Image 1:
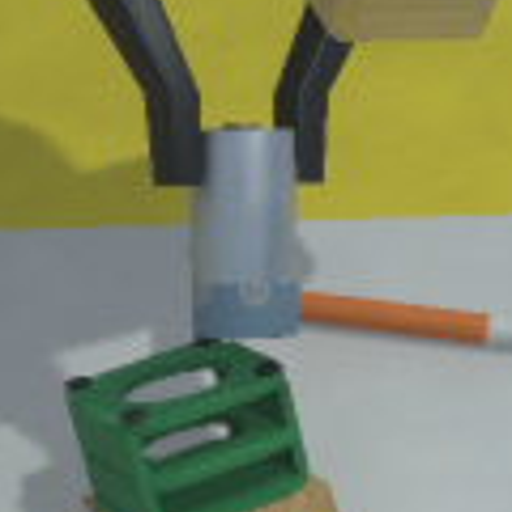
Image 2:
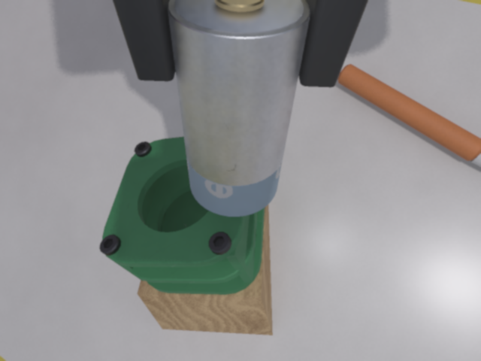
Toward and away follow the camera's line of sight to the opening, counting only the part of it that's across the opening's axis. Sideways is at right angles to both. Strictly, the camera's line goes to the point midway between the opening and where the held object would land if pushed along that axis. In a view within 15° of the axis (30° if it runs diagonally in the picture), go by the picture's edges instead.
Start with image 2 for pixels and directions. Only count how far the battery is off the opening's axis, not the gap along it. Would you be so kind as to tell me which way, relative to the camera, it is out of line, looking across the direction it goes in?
Toward the camera
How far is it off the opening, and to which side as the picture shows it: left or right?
17.0 mm to the right
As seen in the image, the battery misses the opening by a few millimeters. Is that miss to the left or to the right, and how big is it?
To the right, 17.0 mm
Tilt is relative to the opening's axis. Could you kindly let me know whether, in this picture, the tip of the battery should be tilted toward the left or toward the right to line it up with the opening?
The tip should be tilted toward the right.
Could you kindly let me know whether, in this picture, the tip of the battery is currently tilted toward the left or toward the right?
The tip is tilted toward the left.
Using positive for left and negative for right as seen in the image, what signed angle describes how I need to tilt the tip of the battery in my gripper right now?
-16°
